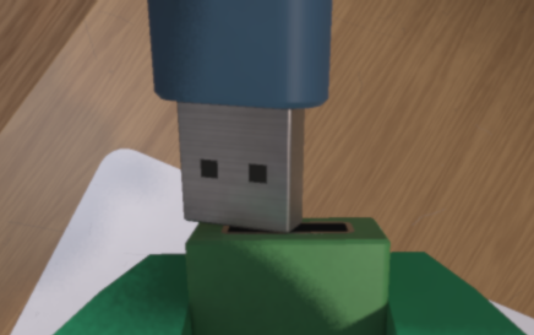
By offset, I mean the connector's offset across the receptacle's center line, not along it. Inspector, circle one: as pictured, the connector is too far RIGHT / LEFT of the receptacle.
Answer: Left
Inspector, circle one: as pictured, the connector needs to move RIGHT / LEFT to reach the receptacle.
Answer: Right
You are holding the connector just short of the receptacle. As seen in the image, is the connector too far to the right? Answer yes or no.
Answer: No
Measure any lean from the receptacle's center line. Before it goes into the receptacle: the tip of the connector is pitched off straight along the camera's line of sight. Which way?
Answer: Away from the lens
